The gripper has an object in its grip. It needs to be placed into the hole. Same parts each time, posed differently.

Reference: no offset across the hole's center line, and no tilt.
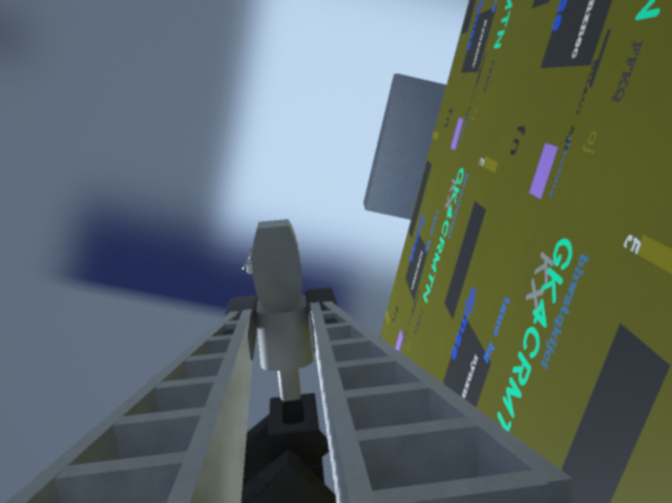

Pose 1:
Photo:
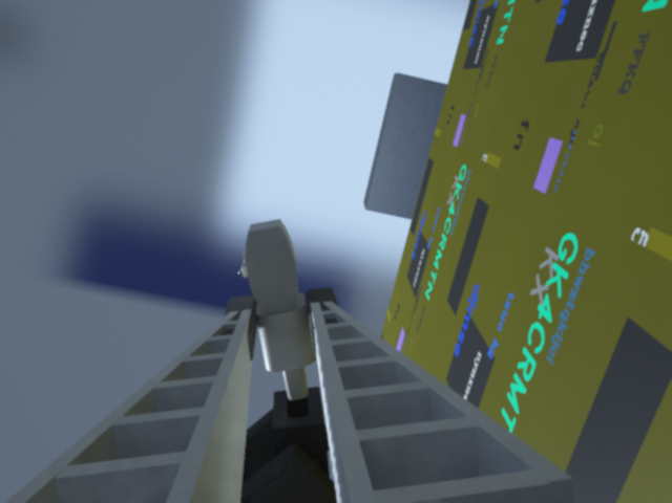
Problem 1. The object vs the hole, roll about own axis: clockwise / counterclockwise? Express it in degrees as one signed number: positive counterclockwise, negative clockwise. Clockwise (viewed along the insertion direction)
0

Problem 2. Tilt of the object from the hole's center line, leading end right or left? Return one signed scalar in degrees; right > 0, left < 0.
+5

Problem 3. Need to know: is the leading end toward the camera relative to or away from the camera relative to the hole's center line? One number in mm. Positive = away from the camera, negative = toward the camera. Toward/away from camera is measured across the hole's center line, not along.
+2

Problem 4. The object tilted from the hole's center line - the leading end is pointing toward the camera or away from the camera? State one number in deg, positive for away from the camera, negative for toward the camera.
0

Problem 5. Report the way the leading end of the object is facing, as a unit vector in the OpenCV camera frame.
[0.17, 0.96, 0.23]

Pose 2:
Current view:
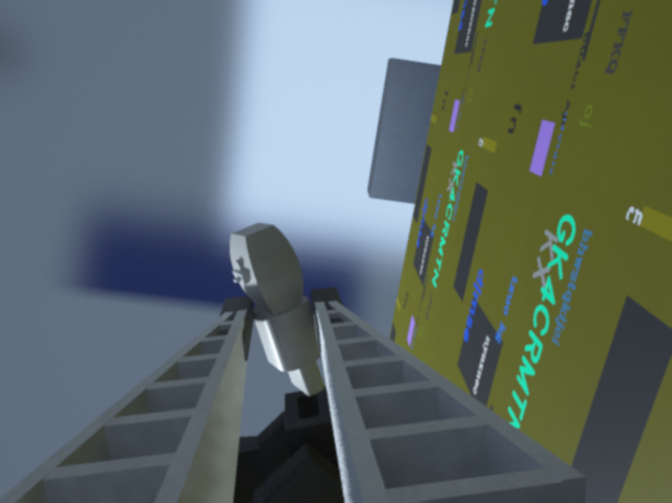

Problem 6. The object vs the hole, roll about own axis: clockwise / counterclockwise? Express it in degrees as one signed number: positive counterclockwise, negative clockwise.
+23

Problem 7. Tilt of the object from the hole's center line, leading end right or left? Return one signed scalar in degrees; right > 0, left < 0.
+9

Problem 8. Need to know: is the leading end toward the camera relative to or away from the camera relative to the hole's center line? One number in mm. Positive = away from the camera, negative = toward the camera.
-2

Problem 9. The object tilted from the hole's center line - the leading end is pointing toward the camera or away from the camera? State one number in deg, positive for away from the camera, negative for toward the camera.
+1

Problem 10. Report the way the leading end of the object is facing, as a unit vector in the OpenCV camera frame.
[0.30, 0.92, 0.26]

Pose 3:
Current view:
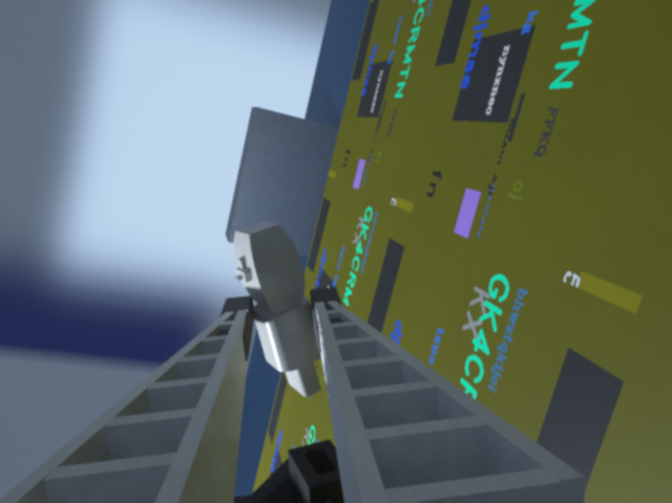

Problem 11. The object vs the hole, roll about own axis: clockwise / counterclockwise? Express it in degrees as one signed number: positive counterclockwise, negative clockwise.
+7

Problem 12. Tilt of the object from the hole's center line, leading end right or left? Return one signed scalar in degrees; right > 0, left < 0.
+11

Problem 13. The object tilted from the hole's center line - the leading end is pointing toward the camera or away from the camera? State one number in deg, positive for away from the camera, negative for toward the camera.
+4

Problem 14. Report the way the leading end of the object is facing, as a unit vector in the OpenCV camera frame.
[0.25, 0.93, 0.25]

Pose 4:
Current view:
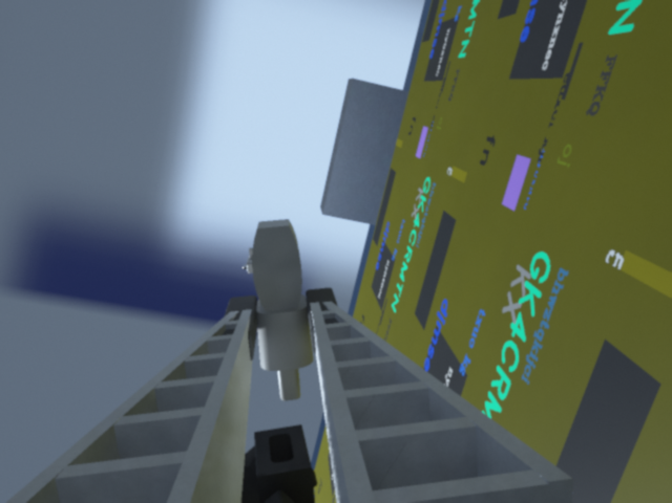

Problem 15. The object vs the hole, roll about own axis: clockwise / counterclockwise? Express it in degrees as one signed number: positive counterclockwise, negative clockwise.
-5

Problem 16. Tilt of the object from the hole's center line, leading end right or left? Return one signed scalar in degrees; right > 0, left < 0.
0

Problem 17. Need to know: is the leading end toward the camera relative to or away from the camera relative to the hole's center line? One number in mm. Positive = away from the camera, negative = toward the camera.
+11

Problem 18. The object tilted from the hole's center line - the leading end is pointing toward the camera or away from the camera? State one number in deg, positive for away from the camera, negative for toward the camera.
0

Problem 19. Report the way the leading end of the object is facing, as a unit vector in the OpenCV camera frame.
[0.08, 0.97, 0.21]

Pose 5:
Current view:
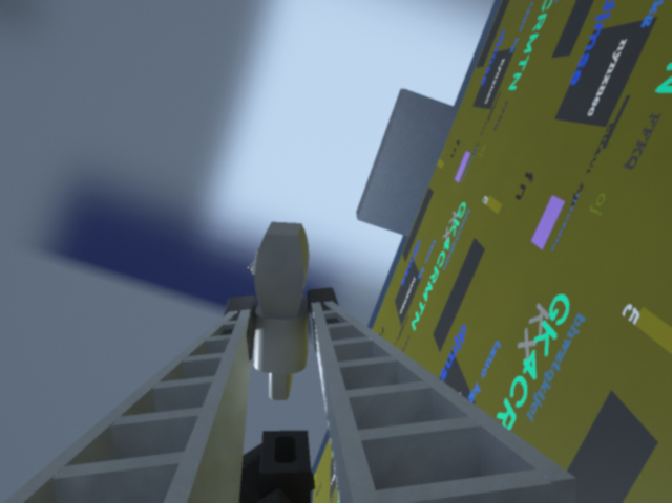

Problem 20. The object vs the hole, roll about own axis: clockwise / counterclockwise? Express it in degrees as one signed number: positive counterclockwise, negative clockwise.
-7

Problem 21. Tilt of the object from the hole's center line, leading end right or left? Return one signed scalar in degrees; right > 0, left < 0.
0

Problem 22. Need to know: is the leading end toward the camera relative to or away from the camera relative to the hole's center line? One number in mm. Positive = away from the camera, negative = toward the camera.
+4

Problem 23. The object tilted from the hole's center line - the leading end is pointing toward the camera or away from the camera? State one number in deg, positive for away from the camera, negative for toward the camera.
+7

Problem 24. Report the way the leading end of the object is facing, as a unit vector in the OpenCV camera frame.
[-0.05, 0.95, 0.32]

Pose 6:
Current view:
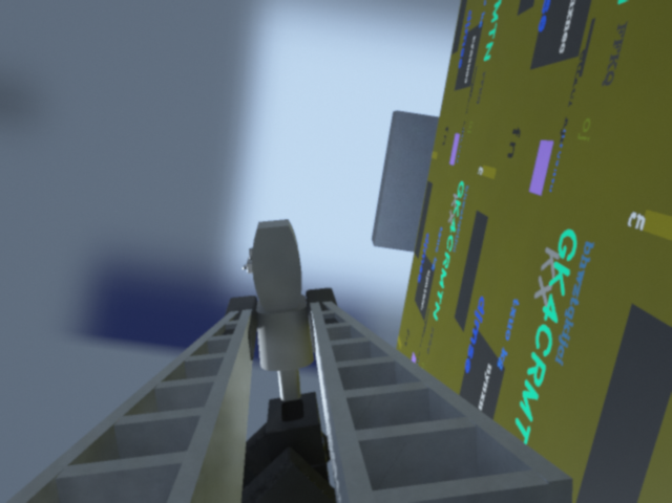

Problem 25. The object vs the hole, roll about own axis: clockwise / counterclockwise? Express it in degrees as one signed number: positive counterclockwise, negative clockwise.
0

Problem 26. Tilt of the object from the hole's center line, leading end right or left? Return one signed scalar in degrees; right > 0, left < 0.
-3

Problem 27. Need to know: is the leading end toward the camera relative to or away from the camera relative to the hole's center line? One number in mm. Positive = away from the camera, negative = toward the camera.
+8

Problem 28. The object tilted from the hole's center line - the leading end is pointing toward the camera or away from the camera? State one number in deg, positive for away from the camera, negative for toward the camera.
+5

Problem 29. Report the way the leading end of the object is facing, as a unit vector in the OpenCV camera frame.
[0.08, 0.97, 0.21]

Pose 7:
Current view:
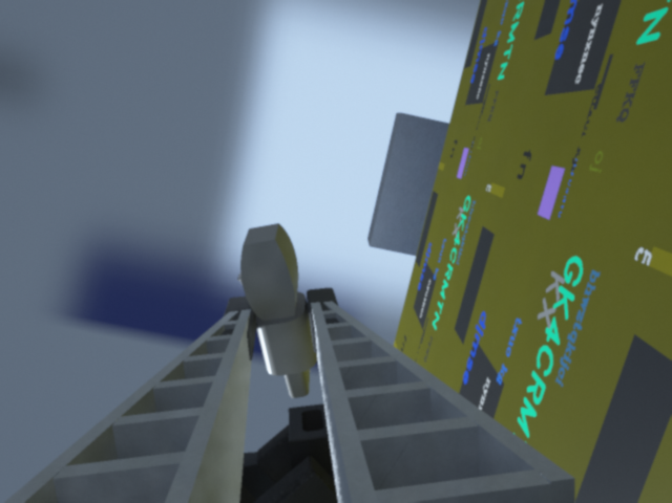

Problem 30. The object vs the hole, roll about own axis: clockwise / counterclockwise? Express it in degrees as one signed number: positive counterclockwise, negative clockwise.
-6

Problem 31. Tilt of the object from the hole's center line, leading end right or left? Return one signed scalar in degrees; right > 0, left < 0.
+7

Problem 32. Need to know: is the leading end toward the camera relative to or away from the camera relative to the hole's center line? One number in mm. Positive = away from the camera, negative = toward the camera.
+4

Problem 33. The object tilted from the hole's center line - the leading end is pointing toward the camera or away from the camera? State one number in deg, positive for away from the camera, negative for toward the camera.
+14

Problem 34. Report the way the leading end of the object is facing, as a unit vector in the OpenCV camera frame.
[0.19, 0.90, 0.39]
